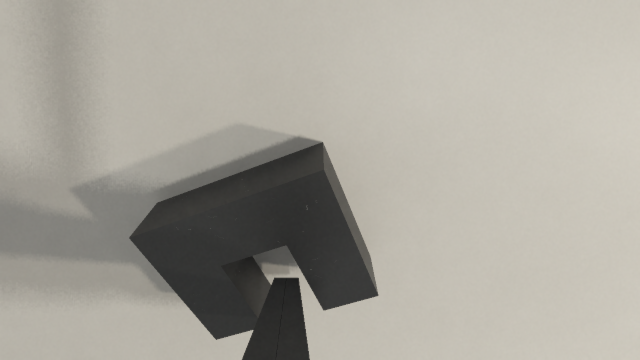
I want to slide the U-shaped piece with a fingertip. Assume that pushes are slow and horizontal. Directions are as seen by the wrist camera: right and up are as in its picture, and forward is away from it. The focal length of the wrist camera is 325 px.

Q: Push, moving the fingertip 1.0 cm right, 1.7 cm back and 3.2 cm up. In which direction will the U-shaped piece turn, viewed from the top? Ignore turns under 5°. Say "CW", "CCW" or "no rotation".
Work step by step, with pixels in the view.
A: The push goes from (287, 286) to (306, 222).
In the view, it goes mostly up.
The center of mass is at (261, 242).
The push's line passes right of the center of mass.
Pushing up, right of the center of mass, turns it counterclockwise.
Answer: CCW
